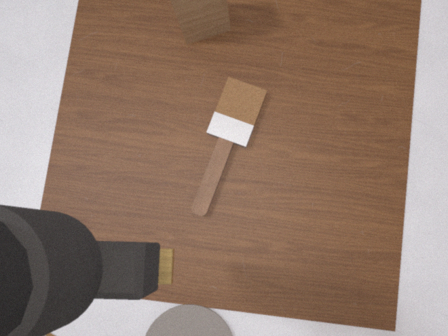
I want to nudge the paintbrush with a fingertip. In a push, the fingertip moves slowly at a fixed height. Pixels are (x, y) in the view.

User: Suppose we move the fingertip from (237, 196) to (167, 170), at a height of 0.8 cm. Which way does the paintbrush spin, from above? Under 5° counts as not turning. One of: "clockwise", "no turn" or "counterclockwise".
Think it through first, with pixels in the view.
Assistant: In the view, it goes mostly left.
The center of mass is at (228, 136).
The push's line passes below the center of mass.
Pushing left, below the center of mass, turns it clockwise.
Answer: clockwise
